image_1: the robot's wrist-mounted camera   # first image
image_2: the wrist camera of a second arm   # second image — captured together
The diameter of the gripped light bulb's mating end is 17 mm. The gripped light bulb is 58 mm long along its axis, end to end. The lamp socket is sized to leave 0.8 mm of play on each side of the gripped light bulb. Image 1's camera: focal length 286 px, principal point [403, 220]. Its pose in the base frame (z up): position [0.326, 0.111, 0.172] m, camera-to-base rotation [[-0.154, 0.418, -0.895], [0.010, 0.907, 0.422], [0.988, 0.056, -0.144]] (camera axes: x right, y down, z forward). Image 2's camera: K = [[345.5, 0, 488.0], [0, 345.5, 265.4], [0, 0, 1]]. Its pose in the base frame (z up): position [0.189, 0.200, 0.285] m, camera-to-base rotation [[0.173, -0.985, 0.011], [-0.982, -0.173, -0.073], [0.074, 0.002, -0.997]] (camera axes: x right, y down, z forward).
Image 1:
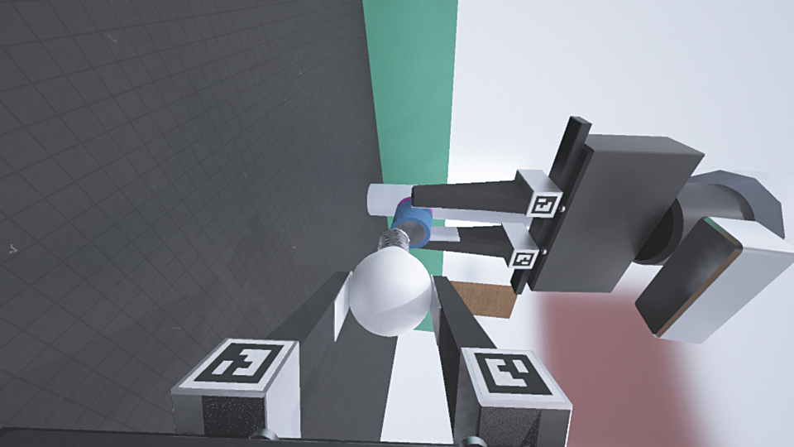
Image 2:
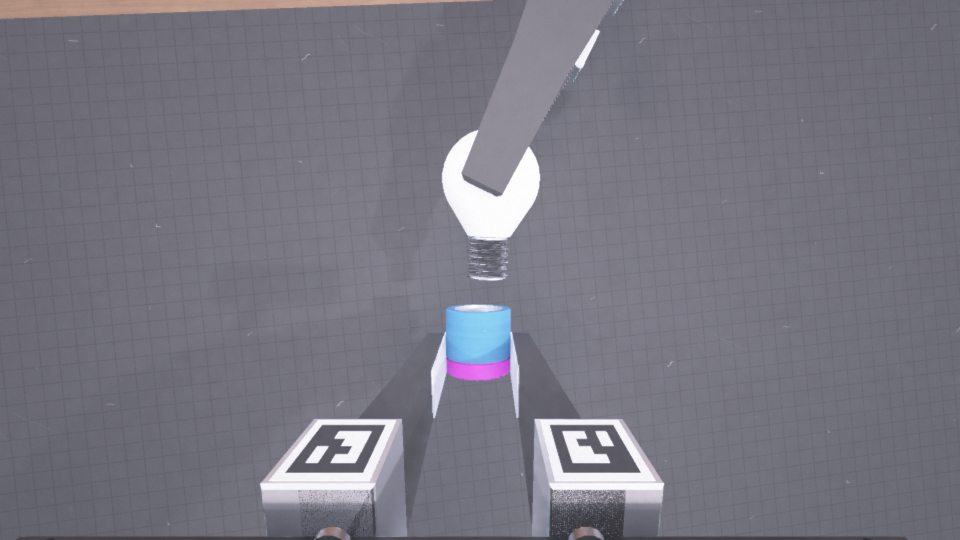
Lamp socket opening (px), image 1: [410, 233]
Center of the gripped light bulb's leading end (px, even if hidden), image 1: [394, 239]
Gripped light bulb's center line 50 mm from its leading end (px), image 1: [388, 311]
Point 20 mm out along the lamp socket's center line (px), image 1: [405, 255]
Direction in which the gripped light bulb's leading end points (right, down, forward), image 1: [0.02, -0.55, 0.84]
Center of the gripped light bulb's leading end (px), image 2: [487, 277]
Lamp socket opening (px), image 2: [478, 308]
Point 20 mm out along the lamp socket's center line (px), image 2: [478, 256]
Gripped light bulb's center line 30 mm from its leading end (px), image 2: [490, 203]
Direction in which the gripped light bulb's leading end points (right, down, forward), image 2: [-0.04, 0.99, 0.13]
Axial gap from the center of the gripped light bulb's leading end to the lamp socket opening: 11.5 mm
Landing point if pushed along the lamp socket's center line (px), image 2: [487, 305]
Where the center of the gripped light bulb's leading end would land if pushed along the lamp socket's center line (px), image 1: [397, 227]
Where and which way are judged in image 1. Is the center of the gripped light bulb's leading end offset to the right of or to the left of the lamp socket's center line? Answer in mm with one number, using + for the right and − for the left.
-8.3
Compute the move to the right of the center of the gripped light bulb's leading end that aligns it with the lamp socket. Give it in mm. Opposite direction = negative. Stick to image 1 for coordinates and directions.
8.3
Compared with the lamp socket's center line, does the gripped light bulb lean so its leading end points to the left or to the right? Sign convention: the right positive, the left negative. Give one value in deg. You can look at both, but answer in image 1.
-6
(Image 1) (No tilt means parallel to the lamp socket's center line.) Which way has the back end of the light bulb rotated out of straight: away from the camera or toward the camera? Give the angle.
Toward the camera, 3°
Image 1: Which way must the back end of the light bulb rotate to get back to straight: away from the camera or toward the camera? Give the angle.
Away from the camera, 3°
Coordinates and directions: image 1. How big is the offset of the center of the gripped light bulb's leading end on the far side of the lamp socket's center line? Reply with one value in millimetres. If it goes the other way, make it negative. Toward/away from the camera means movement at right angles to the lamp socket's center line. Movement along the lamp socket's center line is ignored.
-2.2
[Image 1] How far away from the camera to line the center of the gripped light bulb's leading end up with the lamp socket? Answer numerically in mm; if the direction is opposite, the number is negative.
2.2
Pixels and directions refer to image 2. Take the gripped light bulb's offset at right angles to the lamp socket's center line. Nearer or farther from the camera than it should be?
farther
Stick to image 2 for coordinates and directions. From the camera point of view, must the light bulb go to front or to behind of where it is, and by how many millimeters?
To front, 7.8 mm
